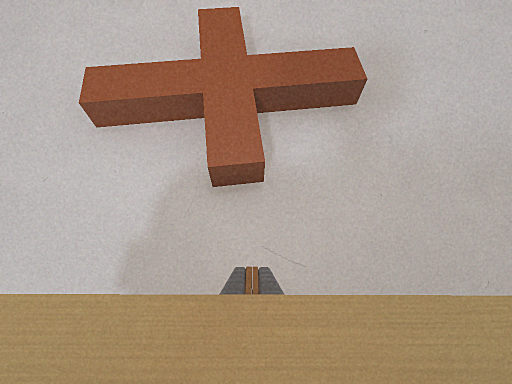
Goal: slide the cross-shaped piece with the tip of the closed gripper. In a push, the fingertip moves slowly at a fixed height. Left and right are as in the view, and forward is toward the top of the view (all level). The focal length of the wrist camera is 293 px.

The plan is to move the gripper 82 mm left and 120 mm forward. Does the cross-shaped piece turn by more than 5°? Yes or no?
Yes

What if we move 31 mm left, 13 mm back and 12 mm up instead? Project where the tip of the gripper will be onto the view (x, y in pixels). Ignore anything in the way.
(157, 311)

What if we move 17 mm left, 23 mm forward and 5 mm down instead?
(213, 225)

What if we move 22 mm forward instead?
(252, 224)

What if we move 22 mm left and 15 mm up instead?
(189, 269)
